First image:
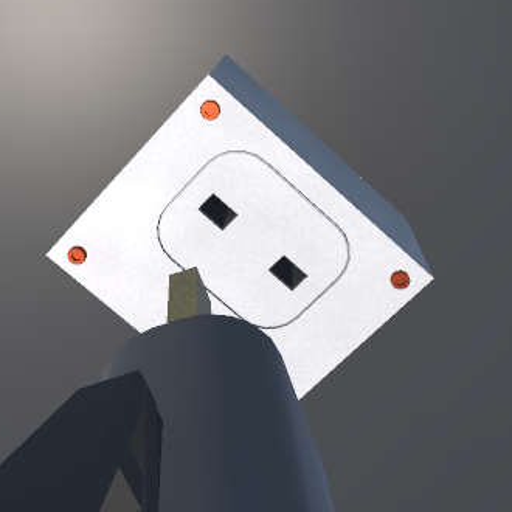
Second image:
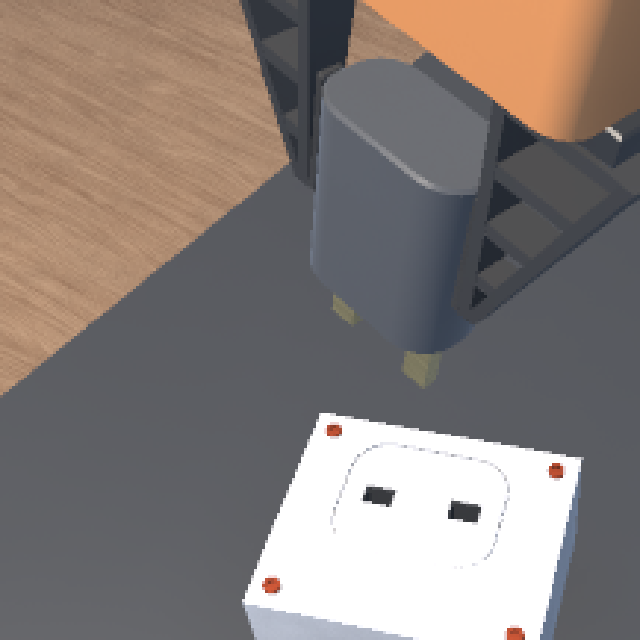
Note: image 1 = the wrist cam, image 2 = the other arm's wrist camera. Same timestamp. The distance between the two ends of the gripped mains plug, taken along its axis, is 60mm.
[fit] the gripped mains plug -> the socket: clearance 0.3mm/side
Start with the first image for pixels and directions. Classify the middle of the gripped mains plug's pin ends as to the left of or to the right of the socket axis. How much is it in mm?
3.5 mm left
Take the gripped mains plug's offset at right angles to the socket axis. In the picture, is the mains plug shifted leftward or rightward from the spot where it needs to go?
It's shifted leftward.
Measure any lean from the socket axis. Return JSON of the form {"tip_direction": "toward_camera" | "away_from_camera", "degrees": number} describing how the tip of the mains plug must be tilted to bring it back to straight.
{"tip_direction": "away_from_camera", "degrees": 5}
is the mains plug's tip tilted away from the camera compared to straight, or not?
no
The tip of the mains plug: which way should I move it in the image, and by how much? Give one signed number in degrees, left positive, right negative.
-10°
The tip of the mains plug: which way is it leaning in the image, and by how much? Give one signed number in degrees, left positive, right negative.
10°
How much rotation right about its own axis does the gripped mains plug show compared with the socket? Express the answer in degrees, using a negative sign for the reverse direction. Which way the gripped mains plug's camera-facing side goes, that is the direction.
30
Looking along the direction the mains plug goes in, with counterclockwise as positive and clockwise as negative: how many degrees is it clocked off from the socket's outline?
-30°
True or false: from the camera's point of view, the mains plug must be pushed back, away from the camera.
True
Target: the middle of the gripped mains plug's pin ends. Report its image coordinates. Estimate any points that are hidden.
[215, 345]
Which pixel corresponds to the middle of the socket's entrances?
[253, 242]
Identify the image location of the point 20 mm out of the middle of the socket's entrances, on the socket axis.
[247, 283]
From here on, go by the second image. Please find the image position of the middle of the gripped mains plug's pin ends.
[383, 345]
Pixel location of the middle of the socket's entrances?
[421, 503]
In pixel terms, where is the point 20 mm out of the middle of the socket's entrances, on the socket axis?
[416, 454]
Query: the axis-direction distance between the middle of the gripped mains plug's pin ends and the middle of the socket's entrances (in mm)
53.0
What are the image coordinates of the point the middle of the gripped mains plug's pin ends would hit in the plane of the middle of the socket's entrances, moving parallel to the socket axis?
[400, 488]
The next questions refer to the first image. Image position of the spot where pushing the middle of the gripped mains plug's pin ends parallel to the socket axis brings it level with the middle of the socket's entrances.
[242, 215]
